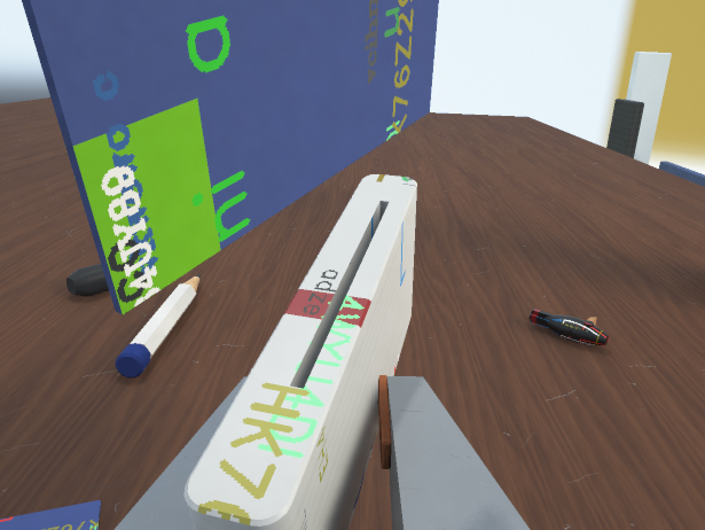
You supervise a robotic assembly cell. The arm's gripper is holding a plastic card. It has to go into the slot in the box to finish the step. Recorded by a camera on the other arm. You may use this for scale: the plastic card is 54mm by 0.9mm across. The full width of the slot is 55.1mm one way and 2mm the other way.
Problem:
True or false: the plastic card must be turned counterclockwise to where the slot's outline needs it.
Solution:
True

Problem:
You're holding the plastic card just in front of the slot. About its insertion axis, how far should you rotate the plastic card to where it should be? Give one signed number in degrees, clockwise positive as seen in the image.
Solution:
-18°

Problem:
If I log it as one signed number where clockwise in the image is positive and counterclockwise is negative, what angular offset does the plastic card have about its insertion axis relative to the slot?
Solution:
18°

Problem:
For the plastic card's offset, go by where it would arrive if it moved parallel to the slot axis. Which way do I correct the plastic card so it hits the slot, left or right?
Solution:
right

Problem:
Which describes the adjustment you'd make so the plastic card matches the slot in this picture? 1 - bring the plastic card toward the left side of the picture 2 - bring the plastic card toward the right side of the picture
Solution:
2

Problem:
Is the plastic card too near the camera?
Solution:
Yes
